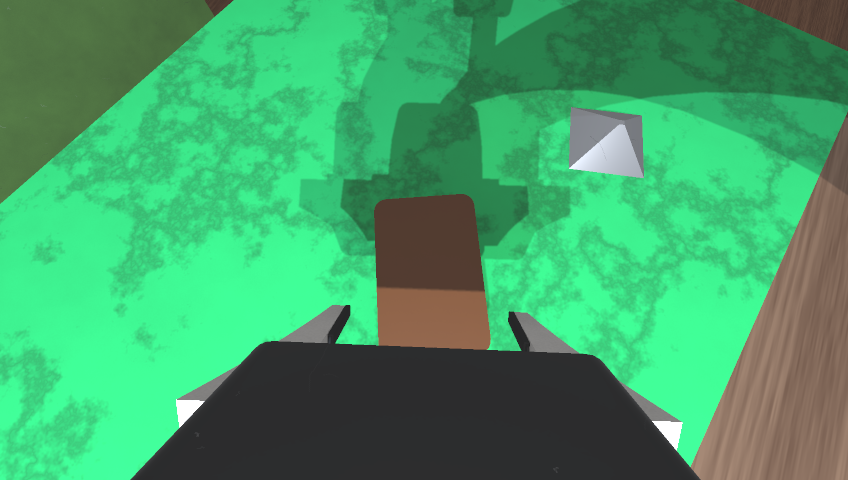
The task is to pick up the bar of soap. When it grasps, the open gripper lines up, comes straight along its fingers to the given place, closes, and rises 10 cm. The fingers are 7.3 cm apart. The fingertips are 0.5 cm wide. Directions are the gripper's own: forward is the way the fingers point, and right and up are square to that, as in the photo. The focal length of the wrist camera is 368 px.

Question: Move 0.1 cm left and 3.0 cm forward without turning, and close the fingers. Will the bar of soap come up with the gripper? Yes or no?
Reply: No
